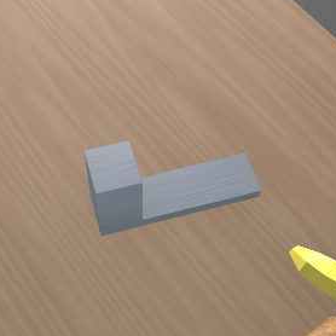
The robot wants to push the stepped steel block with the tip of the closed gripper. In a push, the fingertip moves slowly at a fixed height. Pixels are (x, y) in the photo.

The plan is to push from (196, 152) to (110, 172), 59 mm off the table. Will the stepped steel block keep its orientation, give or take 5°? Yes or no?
Yes
